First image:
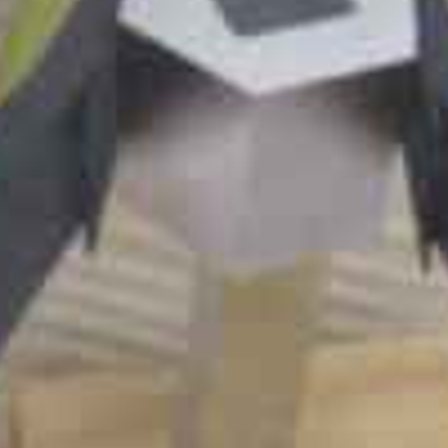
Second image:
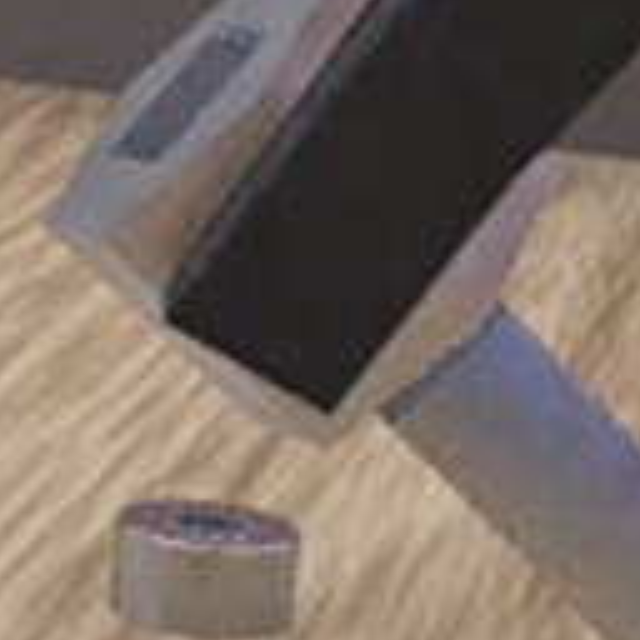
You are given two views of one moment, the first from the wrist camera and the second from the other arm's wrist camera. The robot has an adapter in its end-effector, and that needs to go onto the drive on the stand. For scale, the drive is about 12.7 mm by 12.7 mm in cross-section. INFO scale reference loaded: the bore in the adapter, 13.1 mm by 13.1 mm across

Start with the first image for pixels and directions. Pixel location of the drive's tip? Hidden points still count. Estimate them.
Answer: [273, 185]
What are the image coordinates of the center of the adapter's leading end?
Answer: [254, 164]
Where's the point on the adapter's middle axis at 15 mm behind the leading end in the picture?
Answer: [265, 54]
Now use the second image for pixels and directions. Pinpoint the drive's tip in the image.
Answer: [431, 349]
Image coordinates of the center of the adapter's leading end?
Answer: [408, 301]
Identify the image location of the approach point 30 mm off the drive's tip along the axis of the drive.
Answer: [159, 77]
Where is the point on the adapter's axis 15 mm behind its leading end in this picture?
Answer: [268, 169]
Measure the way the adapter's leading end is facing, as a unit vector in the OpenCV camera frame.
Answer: [0.72, 0.67, 0.20]
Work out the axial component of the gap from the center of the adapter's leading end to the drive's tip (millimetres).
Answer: 4.9
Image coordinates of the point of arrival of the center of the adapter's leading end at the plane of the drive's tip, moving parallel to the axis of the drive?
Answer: [452, 346]
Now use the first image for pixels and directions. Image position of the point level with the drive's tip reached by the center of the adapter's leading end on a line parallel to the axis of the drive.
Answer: [249, 196]
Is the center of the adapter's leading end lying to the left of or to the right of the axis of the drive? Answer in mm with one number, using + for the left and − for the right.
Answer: 2.4
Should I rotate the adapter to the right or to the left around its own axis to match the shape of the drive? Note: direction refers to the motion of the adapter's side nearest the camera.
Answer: left
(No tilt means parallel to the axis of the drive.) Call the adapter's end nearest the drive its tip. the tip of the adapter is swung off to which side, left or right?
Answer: right
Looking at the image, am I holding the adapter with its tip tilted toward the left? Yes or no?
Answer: No
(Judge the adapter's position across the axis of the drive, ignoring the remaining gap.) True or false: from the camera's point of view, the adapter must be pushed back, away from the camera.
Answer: True
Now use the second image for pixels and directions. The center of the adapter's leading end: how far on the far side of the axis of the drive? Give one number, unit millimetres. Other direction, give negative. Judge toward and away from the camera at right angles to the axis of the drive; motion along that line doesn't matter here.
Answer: -3.0
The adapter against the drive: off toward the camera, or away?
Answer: toward the camera
